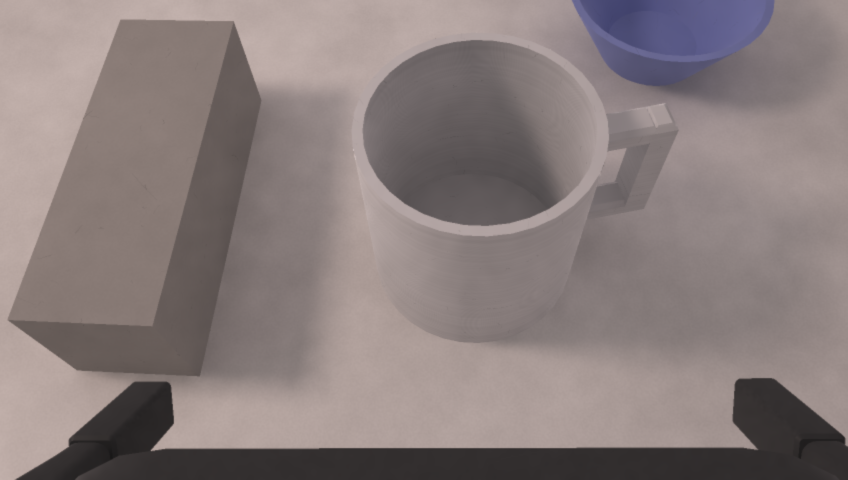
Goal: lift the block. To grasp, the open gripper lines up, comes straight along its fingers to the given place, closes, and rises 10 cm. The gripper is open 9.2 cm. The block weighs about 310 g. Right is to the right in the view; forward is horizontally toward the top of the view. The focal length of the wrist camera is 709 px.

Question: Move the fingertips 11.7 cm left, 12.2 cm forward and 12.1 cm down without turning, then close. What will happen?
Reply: It's held firmly, and lifts cleanly.
